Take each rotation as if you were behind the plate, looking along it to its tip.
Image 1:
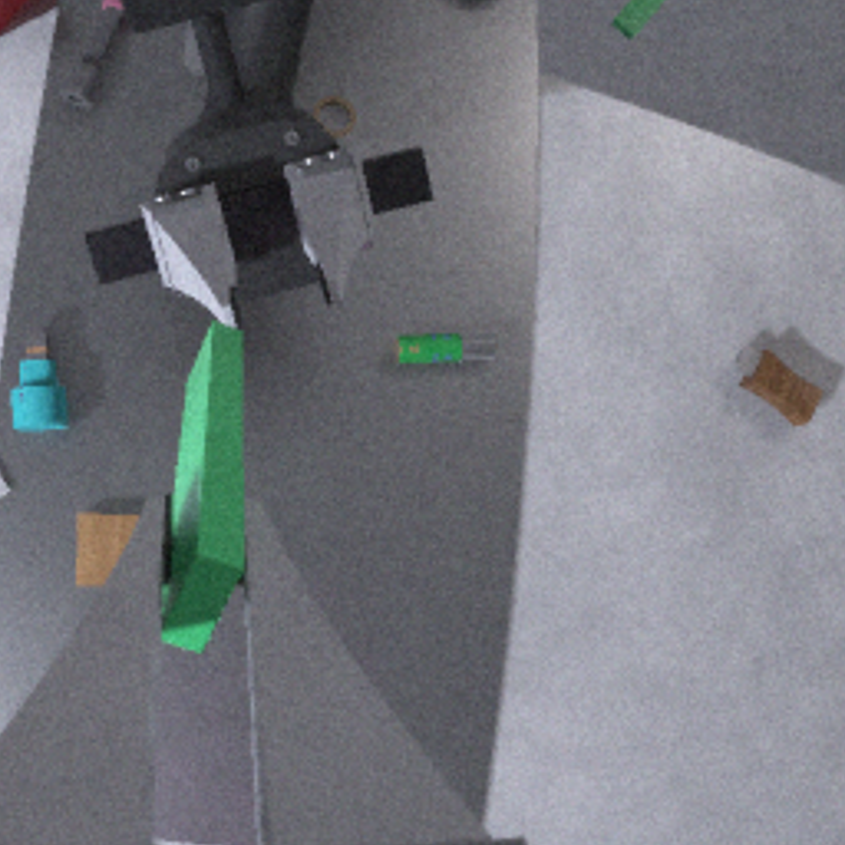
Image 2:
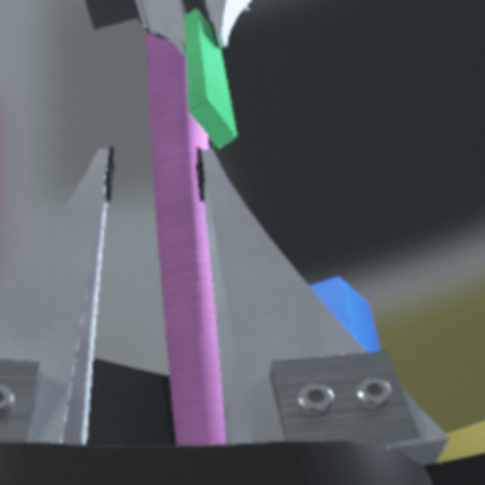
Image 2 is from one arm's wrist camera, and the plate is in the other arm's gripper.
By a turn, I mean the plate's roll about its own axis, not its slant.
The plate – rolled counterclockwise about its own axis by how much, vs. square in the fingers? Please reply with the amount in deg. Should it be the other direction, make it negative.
-22
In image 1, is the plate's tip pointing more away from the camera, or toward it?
Away
